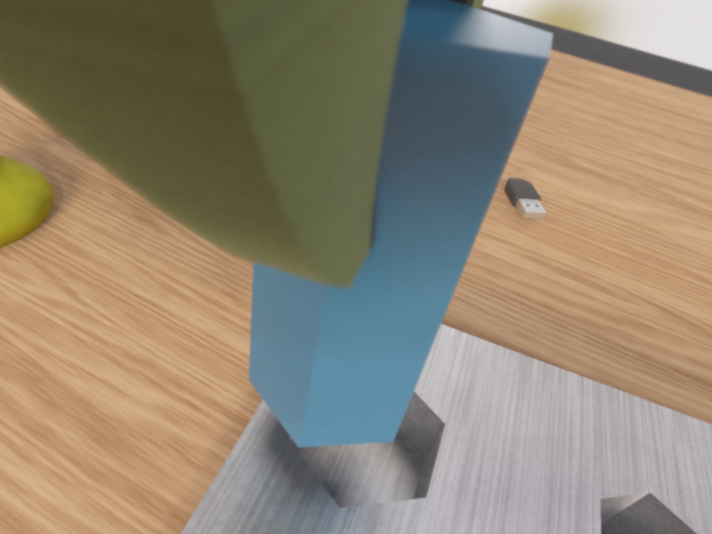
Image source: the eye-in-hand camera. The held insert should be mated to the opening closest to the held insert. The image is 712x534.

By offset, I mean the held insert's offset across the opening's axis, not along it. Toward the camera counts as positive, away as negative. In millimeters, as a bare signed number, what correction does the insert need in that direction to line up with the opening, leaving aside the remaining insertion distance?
3
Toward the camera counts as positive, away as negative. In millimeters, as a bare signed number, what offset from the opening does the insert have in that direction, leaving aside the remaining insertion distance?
-3
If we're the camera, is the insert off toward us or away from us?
away from us
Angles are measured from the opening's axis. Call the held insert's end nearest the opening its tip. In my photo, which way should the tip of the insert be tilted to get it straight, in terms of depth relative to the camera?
Away from the camera
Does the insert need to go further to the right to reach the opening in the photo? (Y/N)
Y
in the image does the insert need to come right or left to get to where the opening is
right
